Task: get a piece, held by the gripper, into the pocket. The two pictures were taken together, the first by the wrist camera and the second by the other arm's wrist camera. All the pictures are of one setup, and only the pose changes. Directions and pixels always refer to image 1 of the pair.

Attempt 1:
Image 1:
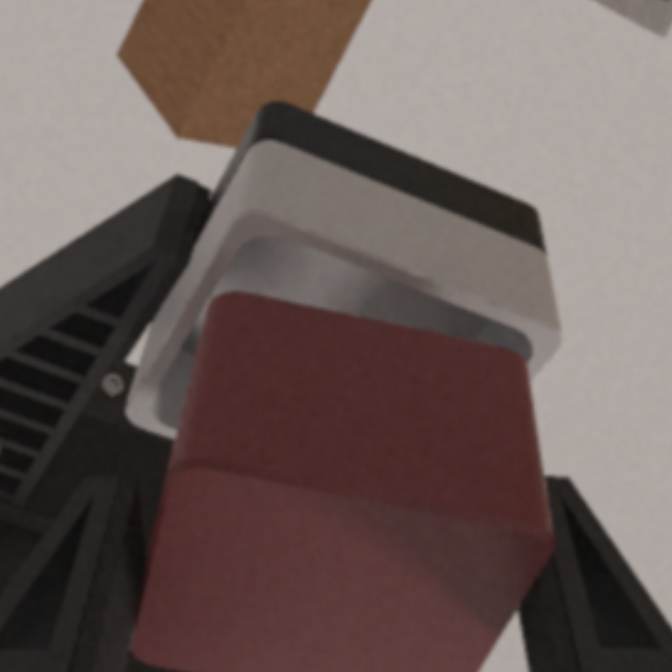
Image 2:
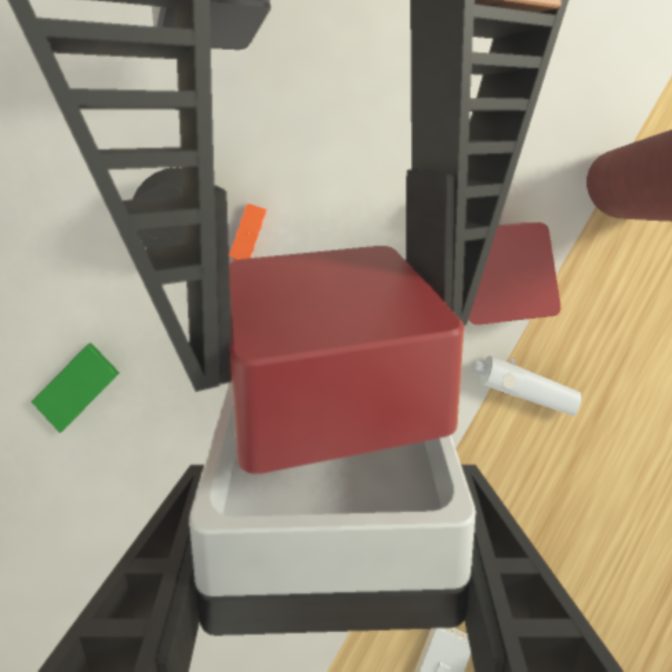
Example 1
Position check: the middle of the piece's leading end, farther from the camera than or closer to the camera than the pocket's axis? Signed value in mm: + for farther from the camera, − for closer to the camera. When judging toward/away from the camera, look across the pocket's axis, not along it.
-2.3
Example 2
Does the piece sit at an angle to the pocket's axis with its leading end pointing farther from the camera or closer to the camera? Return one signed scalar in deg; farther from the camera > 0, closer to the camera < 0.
0
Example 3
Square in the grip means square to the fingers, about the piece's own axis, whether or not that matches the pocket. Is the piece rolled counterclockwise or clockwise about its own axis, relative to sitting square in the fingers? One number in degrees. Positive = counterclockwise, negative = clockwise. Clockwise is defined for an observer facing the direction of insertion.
-13
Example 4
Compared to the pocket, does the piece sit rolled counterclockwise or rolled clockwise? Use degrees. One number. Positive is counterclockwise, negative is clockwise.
12
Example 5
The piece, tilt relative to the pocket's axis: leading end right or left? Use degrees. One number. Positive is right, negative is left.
0
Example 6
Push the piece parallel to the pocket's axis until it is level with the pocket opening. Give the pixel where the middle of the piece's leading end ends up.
x=341, y=370

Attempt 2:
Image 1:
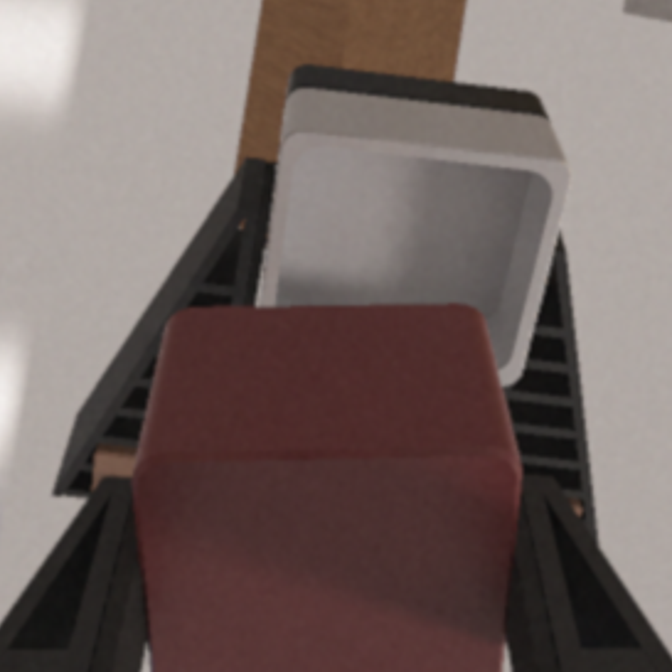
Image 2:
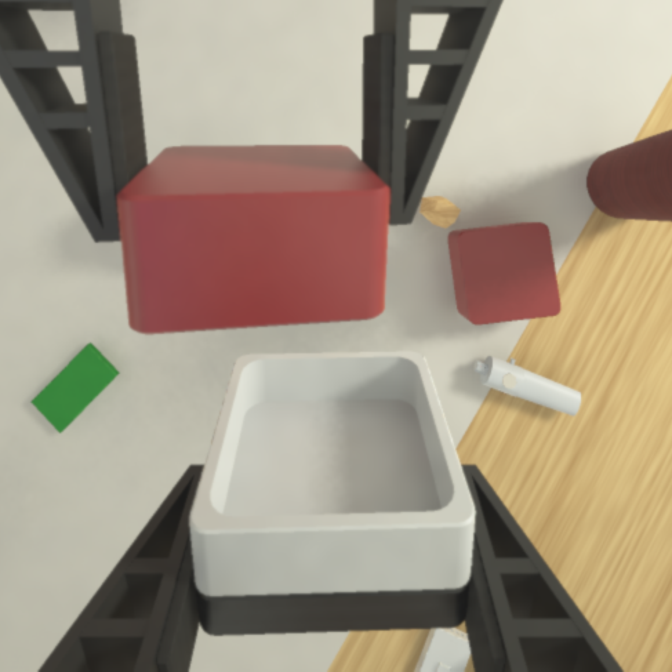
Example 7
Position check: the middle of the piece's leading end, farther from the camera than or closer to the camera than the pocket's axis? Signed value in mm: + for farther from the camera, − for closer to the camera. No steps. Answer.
-3.0
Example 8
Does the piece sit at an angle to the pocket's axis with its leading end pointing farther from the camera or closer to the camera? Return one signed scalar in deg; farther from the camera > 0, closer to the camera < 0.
0
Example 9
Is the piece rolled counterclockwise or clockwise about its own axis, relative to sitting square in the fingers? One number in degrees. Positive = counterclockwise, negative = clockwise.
0
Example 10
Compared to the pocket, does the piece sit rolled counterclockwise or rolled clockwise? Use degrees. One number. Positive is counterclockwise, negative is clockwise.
7
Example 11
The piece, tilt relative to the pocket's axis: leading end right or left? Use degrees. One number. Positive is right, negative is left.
-1
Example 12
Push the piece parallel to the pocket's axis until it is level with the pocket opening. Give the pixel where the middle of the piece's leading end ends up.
x=329, y=255

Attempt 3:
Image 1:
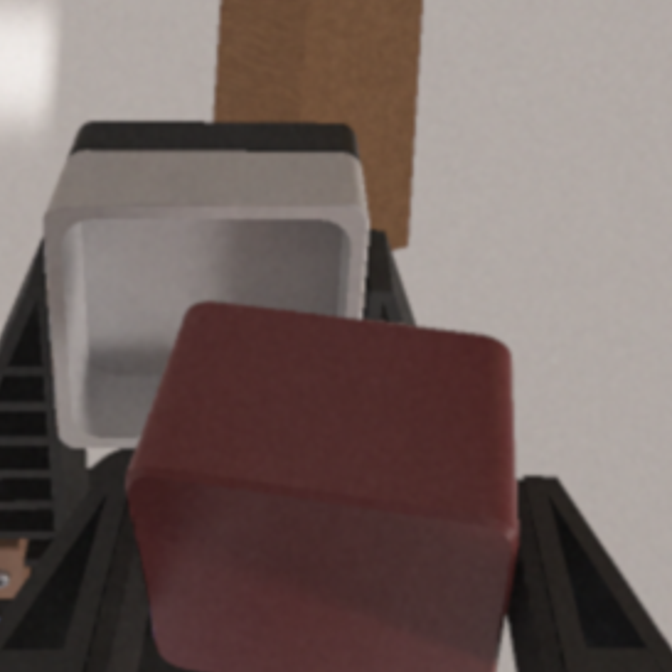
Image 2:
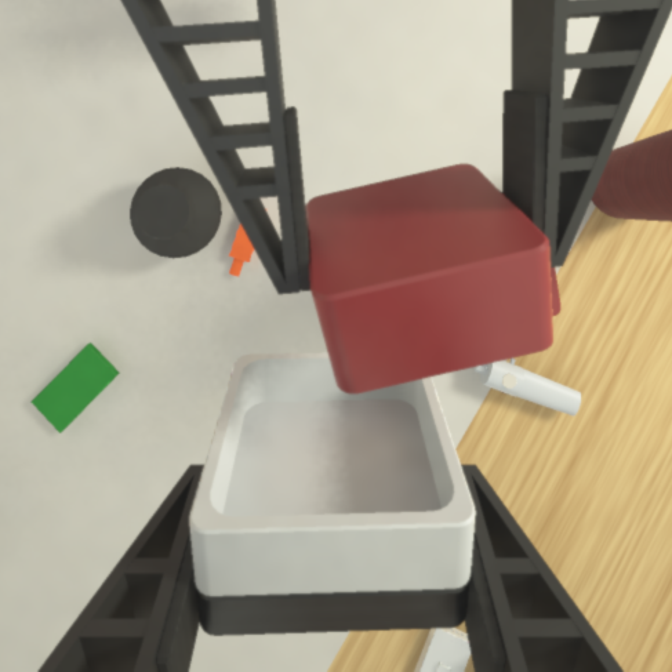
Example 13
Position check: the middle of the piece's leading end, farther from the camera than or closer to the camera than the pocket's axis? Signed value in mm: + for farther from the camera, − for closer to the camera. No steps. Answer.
-7.1
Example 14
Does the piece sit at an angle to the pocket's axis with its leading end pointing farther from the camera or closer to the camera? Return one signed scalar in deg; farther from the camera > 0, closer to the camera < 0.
-8
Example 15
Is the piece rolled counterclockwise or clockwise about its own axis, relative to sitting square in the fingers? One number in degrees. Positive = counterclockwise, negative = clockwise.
0
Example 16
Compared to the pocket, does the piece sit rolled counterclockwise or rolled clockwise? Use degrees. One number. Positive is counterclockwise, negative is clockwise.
3
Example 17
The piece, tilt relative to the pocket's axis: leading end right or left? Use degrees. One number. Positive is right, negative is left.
12
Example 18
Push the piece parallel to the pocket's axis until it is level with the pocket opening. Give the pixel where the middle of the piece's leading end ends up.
x=335, y=295

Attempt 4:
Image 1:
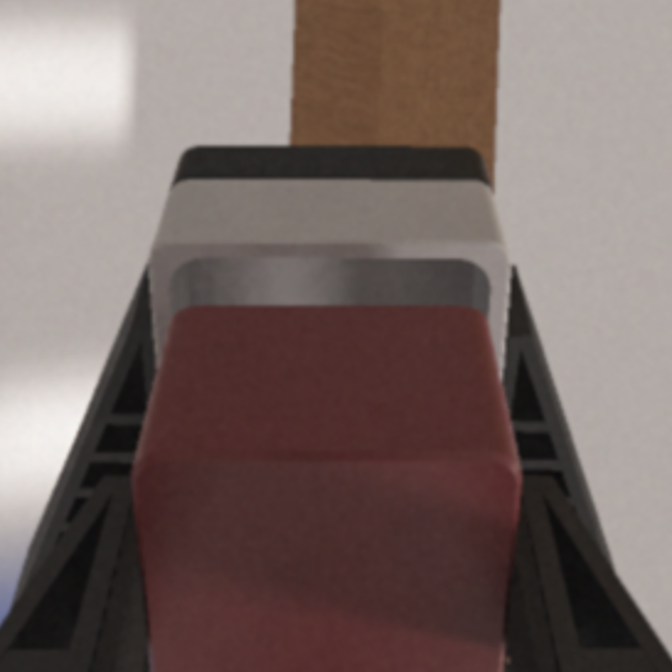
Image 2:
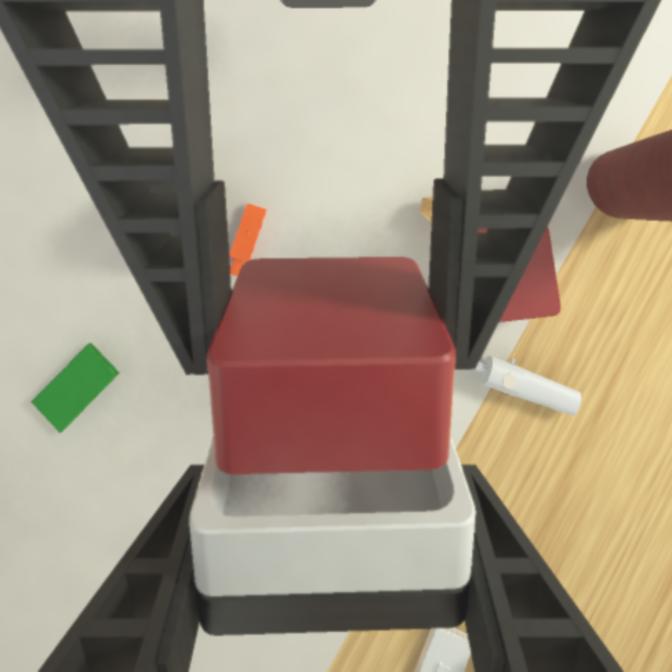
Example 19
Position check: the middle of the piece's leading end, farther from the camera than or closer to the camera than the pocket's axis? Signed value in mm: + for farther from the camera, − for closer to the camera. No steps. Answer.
0.0
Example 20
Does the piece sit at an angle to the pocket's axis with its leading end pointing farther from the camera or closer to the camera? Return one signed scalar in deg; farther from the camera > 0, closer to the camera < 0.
0
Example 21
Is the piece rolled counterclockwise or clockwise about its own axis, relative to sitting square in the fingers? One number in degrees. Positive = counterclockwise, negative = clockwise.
0
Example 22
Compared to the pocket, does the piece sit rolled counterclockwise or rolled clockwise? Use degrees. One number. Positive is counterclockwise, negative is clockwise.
0
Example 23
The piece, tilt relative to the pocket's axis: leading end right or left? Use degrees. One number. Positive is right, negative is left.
0
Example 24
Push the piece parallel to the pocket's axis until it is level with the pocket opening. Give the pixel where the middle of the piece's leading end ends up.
x=330, y=384
